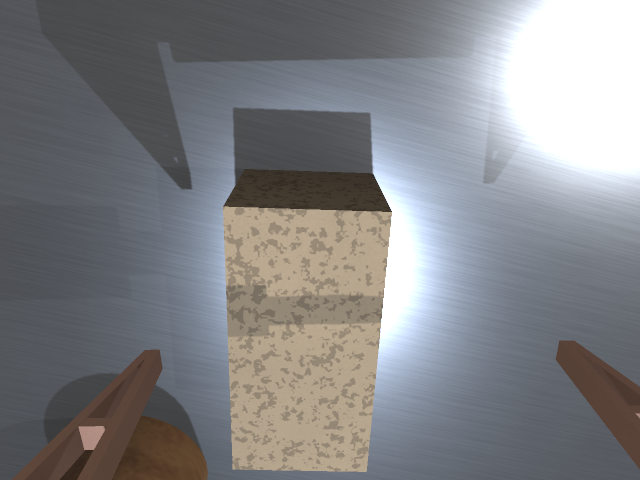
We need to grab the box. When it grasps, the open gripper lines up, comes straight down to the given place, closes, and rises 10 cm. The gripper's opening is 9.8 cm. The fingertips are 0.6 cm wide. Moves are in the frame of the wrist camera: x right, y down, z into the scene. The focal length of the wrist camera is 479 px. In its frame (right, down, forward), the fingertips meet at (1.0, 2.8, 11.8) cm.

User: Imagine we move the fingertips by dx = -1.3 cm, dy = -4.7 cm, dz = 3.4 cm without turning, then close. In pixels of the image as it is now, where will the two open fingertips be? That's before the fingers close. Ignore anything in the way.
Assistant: (157, 185) and (464, 179)

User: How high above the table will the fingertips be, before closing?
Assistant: 1.3 cm

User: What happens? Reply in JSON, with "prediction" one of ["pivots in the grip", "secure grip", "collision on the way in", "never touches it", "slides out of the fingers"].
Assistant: {"prediction": "secure grip"}
